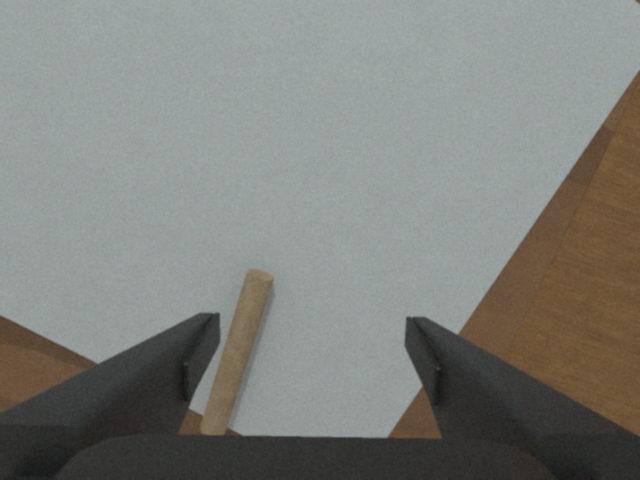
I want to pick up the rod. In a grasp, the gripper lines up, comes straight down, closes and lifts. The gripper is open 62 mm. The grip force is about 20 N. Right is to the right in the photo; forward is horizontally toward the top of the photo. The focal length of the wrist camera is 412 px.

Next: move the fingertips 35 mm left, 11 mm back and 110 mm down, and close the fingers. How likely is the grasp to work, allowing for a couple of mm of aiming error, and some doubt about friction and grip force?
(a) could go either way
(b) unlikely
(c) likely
a

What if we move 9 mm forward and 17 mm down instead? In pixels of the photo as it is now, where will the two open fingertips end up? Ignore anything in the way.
(229, 285) and (396, 289)

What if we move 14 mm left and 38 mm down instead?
(207, 291) and (353, 294)

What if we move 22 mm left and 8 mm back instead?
(157, 349) and (340, 353)

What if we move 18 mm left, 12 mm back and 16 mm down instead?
(182, 340) and (346, 343)

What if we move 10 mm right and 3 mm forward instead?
(250, 318) and (435, 322)

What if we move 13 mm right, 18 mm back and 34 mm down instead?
(272, 335) and (418, 337)

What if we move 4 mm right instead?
(233, 327) and (418, 331)
